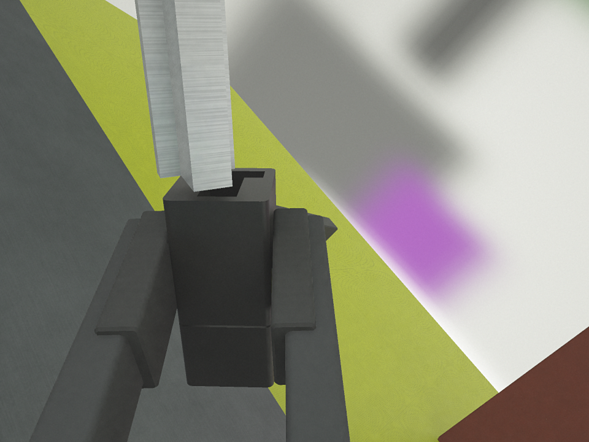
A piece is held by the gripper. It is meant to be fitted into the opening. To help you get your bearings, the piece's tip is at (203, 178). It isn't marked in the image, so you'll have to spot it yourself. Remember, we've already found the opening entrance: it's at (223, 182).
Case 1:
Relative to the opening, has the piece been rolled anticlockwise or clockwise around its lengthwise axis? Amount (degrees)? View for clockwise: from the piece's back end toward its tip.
26.1° anticlockwise

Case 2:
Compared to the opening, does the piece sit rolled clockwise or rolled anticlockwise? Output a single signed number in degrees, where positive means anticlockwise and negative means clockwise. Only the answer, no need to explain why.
+26.1

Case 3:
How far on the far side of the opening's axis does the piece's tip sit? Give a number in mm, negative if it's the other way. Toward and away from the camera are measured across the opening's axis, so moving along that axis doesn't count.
-4

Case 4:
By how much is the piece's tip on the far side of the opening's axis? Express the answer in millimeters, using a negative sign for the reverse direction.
-4
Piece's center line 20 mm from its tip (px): (194, 77)
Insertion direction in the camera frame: [0.00, 0.91, 0.41]
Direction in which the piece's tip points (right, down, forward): [0.01, 0.92, 0.38]
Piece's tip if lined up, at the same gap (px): (222, 171)
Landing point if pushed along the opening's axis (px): (204, 190)
